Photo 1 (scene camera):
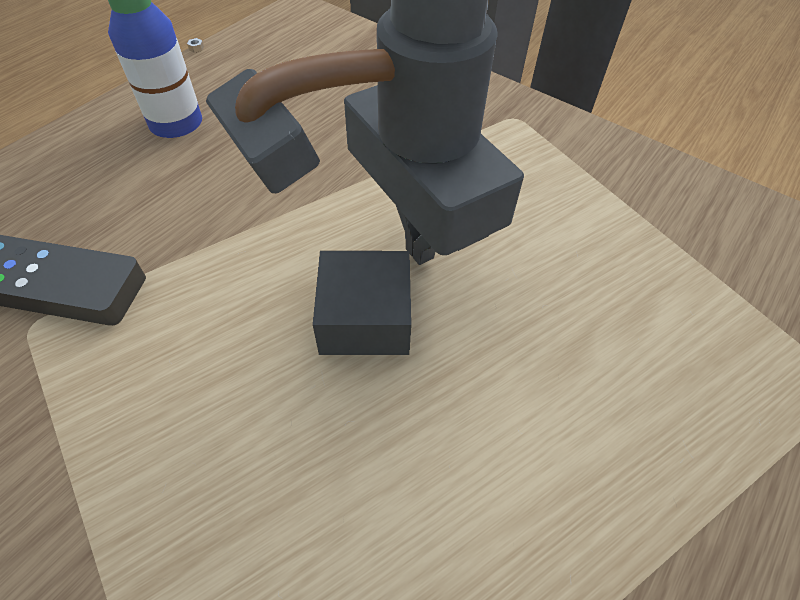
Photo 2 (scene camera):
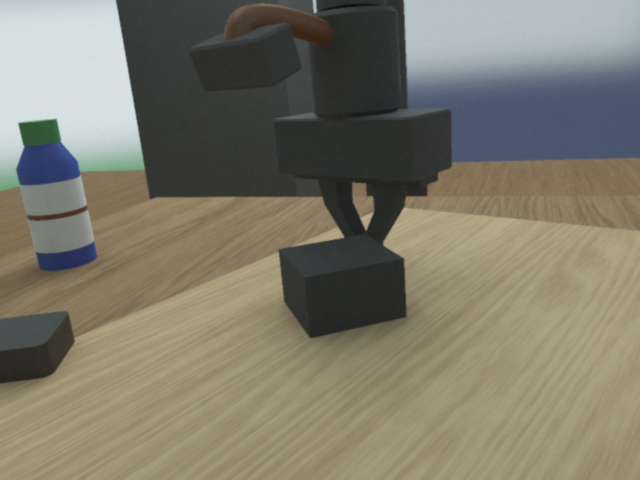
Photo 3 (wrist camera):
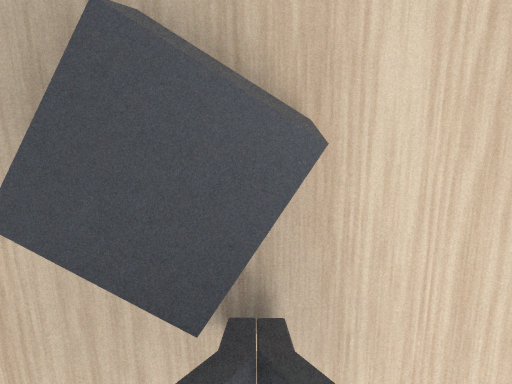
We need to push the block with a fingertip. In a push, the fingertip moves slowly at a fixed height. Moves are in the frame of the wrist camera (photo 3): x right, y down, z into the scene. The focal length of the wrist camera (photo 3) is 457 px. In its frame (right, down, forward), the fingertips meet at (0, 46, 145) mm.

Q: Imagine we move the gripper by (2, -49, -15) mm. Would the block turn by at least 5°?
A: Yes
